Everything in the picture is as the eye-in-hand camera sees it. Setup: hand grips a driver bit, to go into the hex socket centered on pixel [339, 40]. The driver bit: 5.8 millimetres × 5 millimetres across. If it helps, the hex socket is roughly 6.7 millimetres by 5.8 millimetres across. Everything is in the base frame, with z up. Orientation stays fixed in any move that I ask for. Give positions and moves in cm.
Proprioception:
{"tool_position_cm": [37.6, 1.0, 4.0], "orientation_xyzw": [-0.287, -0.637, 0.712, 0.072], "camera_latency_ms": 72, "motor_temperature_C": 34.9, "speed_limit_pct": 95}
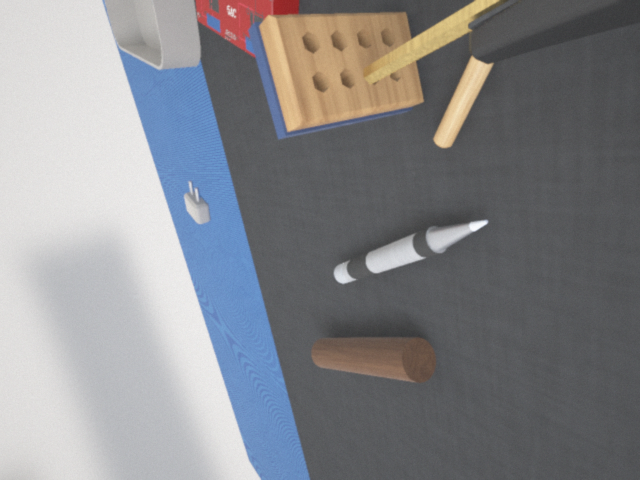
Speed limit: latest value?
95%
